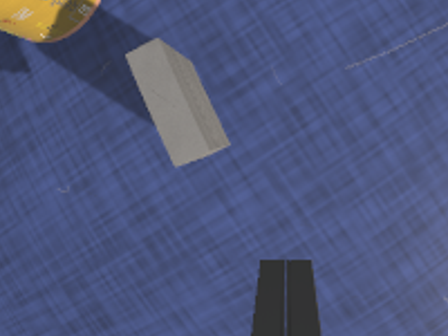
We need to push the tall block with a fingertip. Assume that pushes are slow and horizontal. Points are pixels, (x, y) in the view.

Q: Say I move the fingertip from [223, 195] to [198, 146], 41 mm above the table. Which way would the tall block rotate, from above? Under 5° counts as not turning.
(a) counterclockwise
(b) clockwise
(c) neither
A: c
